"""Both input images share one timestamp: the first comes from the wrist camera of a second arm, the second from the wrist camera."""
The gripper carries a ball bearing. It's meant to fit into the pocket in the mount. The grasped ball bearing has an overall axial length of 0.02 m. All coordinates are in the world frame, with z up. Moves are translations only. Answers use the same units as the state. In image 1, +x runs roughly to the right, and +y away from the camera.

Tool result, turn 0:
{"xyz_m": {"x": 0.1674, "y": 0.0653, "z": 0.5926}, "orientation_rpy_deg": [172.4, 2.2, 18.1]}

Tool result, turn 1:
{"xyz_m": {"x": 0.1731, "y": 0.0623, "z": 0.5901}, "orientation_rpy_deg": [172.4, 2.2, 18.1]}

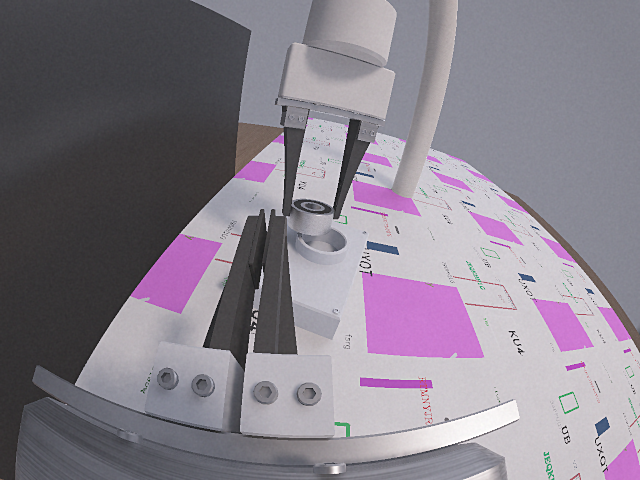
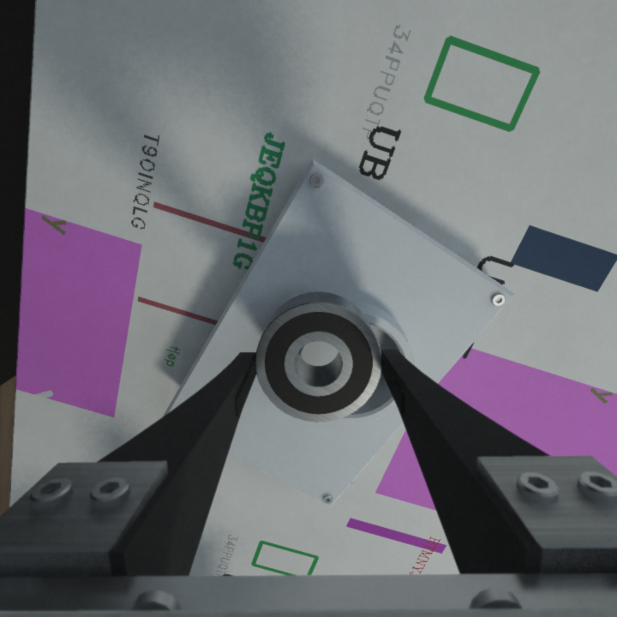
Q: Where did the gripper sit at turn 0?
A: {"x": 0.1674, "y": 0.0653, "z": 0.5926}
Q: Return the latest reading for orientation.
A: [172.4, 2.2, 18.1]
